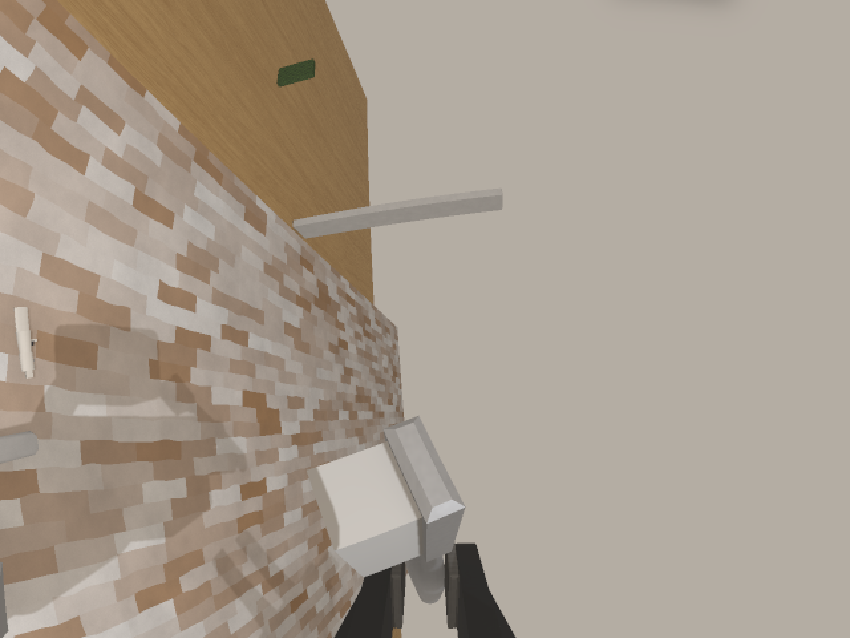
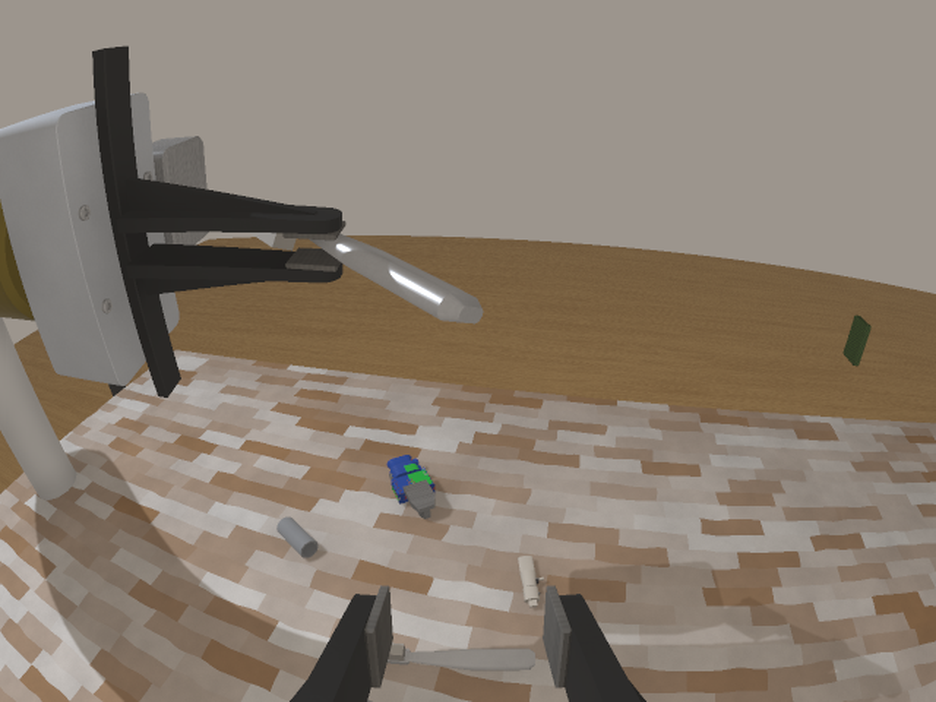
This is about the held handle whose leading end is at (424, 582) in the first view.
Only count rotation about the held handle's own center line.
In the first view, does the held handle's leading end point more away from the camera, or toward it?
away
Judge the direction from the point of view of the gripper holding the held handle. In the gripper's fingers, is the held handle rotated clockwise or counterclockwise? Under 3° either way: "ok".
counterclockwise
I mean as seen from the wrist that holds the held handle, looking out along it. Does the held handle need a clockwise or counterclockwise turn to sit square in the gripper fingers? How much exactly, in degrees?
24° clockwise
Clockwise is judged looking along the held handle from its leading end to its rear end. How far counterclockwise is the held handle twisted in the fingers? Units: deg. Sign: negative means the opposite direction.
-24
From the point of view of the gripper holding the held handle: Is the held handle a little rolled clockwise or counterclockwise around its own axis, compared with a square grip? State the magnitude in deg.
24° counterclockwise
